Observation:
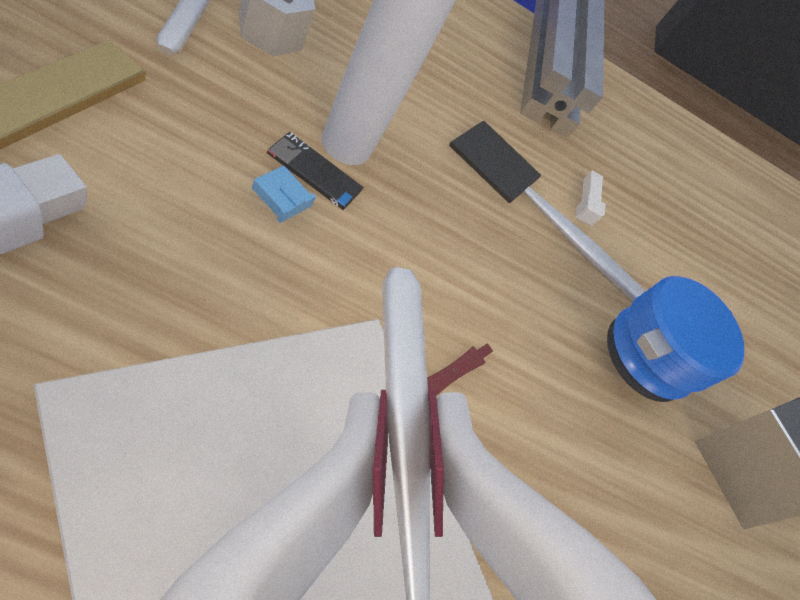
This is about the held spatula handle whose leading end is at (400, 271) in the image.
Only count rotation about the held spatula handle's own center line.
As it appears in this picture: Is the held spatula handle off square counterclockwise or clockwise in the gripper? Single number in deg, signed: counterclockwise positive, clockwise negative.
-24

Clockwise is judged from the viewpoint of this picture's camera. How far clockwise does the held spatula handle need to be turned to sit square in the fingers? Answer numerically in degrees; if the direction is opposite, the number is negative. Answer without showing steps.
-24

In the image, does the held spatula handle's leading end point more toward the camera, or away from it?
Away

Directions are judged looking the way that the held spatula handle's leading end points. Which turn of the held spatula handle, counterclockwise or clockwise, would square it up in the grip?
Counterclockwise
